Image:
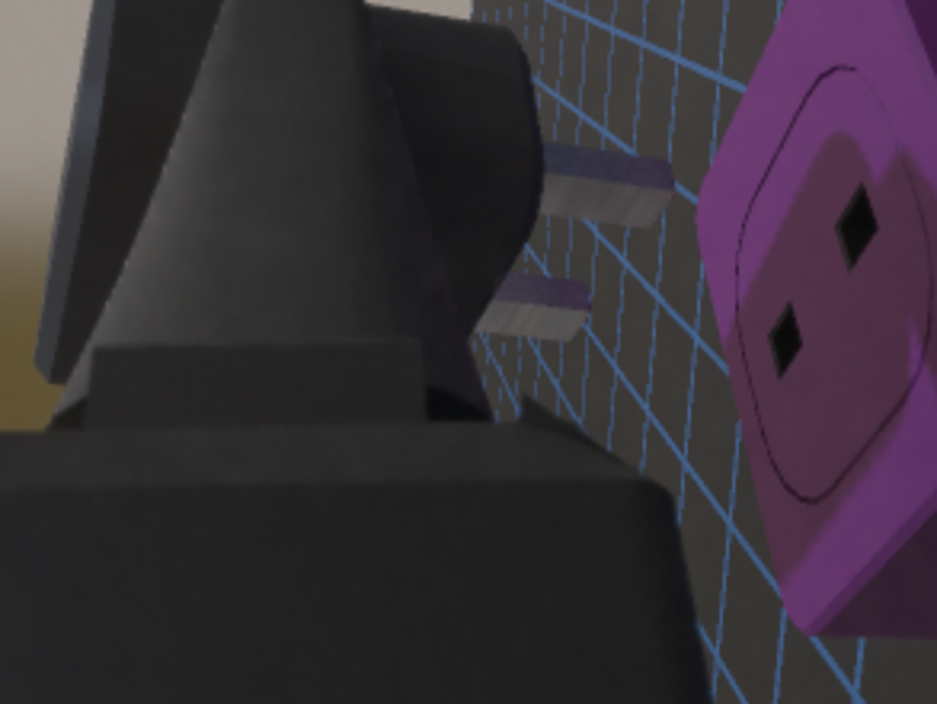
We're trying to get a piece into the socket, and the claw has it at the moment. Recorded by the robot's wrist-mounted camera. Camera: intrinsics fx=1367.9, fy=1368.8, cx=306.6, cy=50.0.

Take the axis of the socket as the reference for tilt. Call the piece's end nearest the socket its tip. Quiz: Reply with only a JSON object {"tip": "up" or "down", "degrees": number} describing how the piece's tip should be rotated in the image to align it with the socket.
{"tip": "up", "degrees": 5}

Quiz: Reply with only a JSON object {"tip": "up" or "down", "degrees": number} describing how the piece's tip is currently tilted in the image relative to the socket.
{"tip": "down", "degrees": 5}

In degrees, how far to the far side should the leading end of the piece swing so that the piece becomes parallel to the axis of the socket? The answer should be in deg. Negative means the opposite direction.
-8
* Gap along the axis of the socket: 21.0 mm
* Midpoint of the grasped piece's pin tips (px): x=620, y=256

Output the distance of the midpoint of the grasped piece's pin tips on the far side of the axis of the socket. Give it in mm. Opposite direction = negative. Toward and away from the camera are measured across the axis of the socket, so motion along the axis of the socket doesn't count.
1.1
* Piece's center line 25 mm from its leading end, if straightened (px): x=386, y=248
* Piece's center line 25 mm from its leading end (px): x=394, y=225

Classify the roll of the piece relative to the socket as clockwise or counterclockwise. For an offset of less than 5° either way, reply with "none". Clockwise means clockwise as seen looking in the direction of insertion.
none
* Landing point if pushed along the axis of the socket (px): x=813, y=263
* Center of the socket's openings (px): x=818, y=287
